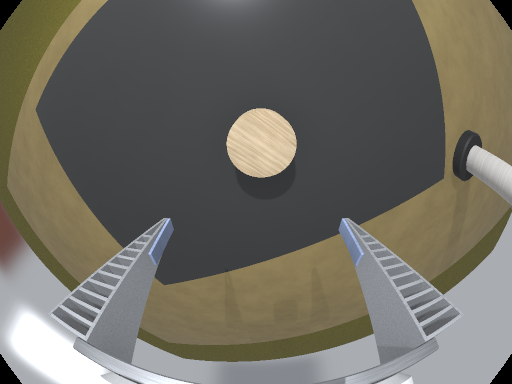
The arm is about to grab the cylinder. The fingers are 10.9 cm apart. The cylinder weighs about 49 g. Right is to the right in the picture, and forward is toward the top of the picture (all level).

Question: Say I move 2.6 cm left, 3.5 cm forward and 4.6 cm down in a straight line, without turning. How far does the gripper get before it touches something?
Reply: All the way
